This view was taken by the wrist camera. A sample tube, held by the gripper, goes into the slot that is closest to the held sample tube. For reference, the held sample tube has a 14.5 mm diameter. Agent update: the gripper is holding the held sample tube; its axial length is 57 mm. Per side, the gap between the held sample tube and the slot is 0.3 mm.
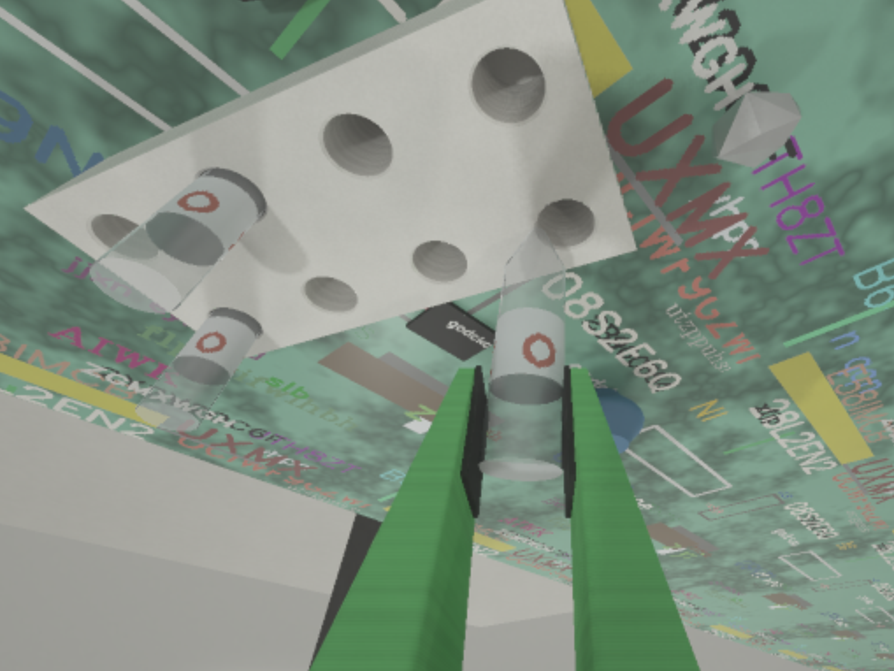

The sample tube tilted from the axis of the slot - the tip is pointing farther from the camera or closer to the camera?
Closer
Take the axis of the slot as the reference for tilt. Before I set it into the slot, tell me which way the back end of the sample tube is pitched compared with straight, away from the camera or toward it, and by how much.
Away from the camera by 8.8°
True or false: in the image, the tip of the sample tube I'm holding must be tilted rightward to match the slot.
False
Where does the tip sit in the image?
[538, 232]
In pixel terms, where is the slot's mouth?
[566, 225]
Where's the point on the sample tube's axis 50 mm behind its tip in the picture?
[523, 430]
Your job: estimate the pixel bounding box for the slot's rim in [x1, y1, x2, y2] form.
[536, 200, 595, 248]
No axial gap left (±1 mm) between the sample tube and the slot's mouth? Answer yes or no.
Yes
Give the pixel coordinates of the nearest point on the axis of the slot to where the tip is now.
[566, 226]
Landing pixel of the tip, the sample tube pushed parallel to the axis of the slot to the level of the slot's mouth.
[538, 231]
